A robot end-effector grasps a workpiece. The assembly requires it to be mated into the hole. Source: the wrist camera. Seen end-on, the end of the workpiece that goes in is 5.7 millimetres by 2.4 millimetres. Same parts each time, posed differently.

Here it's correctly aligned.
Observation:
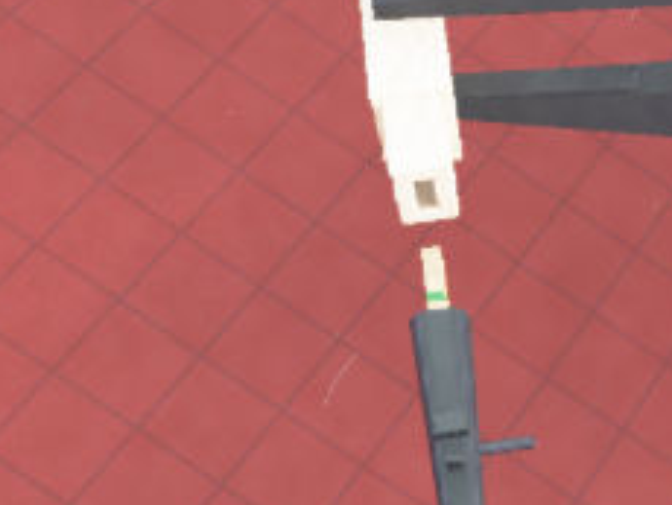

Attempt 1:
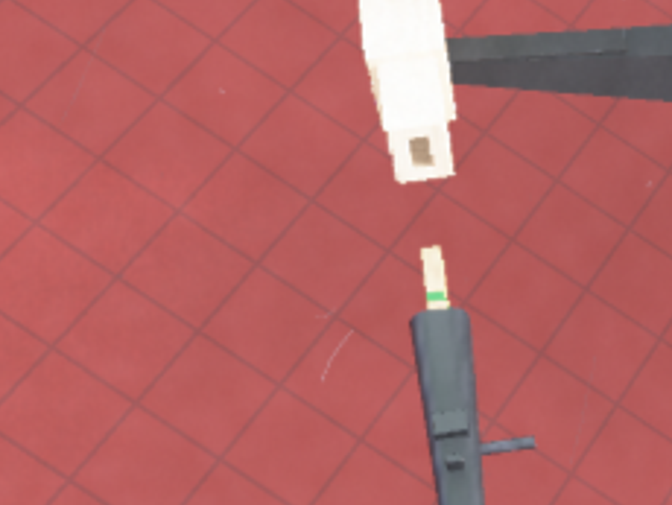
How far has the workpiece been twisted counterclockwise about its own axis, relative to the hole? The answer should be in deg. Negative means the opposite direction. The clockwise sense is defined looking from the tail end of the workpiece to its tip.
0.0
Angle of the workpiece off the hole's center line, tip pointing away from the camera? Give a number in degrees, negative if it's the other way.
0.0
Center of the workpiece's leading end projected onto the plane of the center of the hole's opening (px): (419,154)

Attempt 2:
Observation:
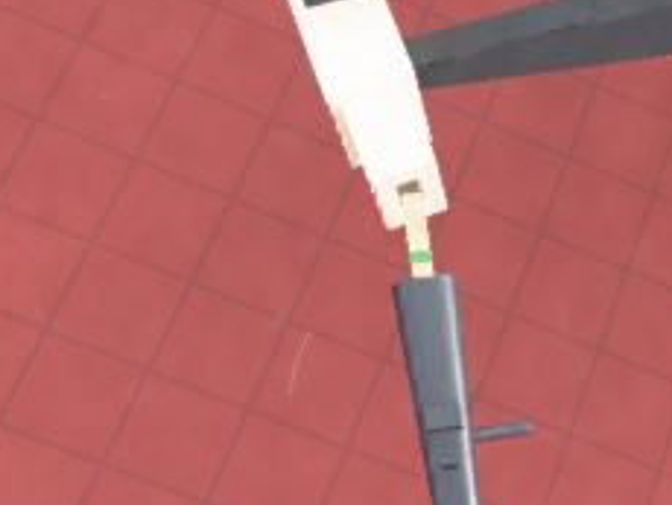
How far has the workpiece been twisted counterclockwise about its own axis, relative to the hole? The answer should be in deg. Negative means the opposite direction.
-2.8
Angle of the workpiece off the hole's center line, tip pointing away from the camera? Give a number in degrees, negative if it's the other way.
-10.2
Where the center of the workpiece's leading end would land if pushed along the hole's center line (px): (404,179)

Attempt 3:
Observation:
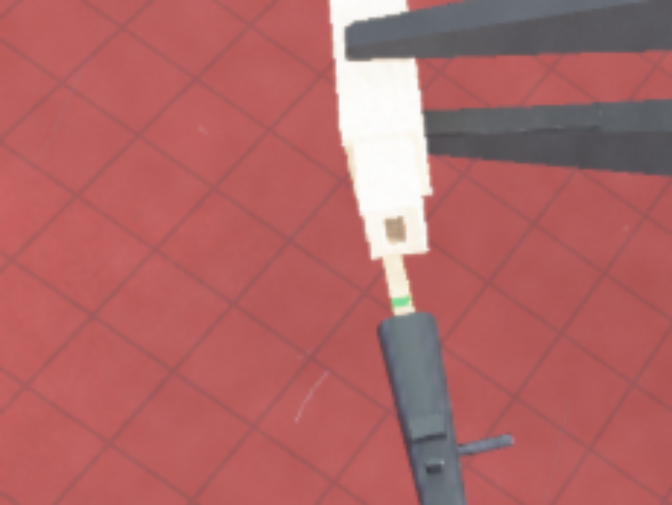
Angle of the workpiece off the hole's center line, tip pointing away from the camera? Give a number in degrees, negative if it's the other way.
0.3
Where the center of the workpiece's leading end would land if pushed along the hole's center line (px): (388,204)

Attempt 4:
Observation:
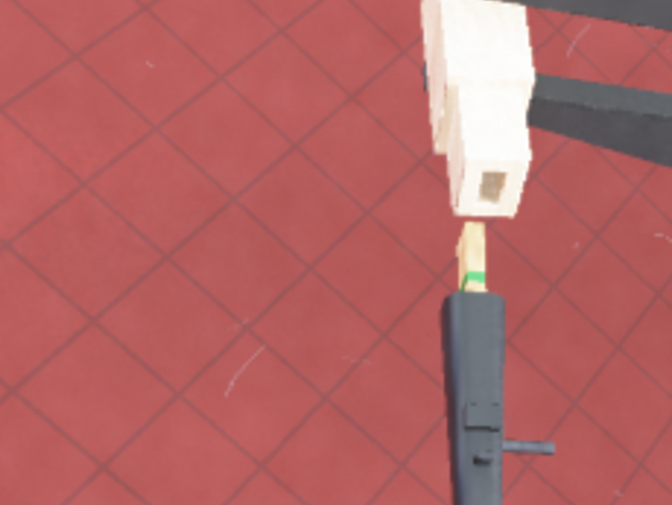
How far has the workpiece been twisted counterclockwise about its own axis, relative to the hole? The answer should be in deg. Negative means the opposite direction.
-2.5
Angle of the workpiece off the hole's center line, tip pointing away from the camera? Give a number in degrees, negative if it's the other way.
-6.0
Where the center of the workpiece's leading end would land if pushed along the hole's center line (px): (468,210)

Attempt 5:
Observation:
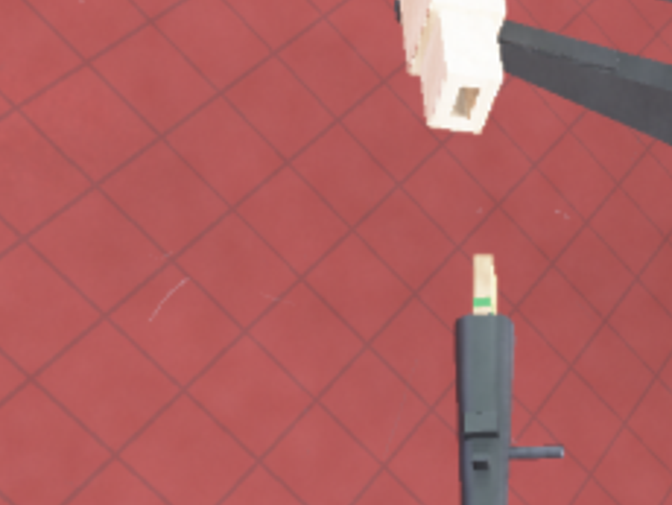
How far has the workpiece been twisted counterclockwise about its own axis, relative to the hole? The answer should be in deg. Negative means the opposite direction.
22.0
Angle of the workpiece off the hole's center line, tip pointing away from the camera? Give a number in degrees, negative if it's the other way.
3.1
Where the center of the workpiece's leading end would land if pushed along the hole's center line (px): (462,110)

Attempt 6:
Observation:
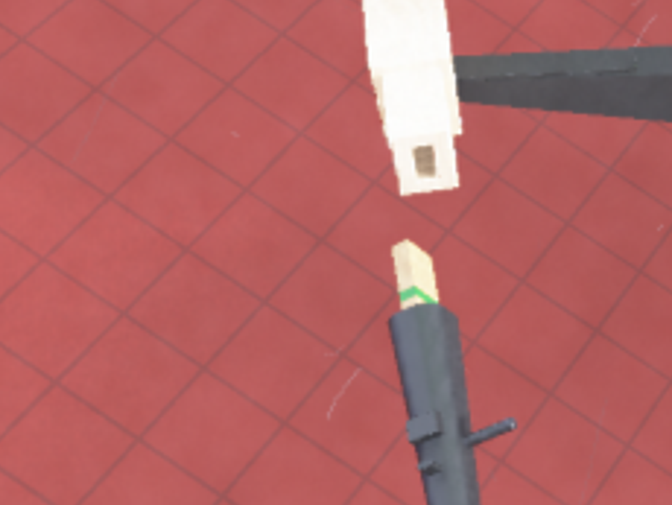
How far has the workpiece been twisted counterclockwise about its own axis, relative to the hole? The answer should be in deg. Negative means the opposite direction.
26.6
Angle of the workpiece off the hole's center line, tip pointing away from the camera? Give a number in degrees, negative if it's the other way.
-6.1
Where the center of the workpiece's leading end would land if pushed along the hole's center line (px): (402,168)
